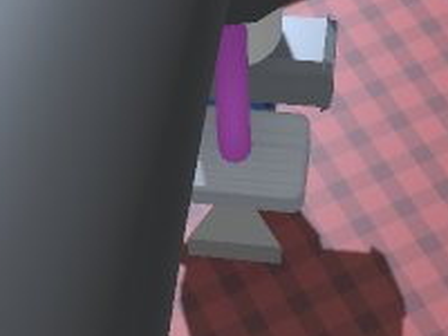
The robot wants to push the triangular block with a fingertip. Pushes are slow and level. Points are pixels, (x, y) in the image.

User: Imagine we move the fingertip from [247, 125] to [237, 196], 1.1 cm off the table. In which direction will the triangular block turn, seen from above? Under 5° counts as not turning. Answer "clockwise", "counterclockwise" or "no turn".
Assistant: no turn
